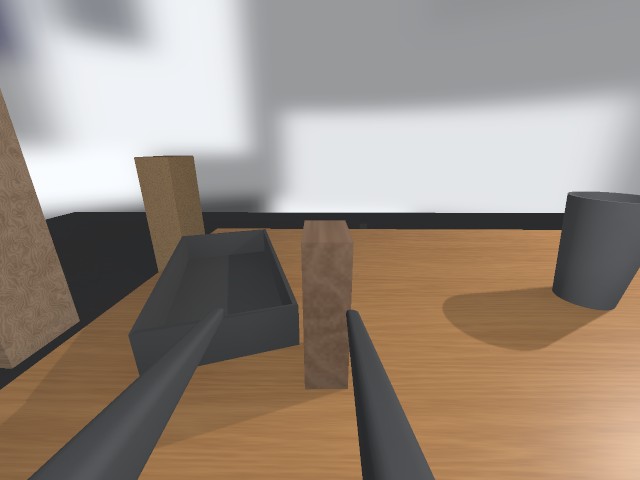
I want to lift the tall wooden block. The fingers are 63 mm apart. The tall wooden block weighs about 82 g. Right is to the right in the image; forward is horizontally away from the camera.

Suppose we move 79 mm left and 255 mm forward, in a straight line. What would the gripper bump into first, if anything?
The tall wooden block

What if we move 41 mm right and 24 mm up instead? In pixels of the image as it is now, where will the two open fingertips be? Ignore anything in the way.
(302, 269) and (433, 270)

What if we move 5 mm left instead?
(215, 312) and (336, 313)

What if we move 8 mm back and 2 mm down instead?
(219, 325) and (347, 326)

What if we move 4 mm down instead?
(225, 318) and (345, 320)
